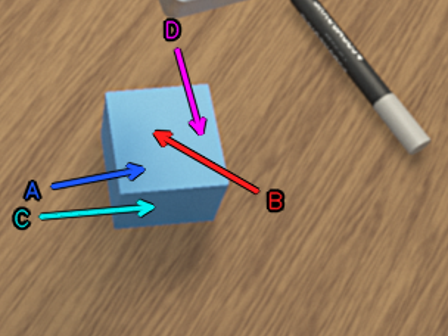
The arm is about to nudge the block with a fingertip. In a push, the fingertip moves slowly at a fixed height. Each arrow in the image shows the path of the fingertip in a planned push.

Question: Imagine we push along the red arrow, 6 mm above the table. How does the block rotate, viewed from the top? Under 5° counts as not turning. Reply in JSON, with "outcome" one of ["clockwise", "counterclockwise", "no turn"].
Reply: {"outcome": "counterclockwise"}
